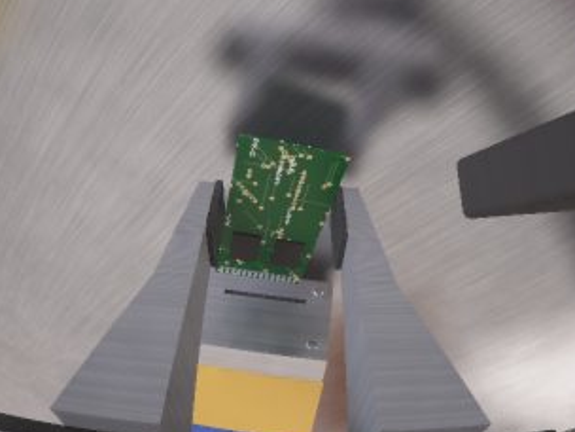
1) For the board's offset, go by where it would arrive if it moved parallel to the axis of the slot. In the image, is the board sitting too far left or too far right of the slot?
Left
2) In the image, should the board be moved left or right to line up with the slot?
Right
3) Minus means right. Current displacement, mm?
2.6 mm
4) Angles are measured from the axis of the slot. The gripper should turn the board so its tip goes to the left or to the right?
So the tip goes to the right.
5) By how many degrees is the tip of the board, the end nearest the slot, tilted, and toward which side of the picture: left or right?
10° to the left
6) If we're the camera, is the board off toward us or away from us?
away from us
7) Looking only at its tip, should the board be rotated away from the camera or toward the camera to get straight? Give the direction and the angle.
Toward the camera, 4°
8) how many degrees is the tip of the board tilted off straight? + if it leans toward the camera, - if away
-4°
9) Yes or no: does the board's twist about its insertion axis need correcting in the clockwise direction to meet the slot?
Yes
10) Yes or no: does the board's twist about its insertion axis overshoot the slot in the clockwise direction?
No
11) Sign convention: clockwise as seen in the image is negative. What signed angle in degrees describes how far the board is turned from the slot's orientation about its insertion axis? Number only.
7
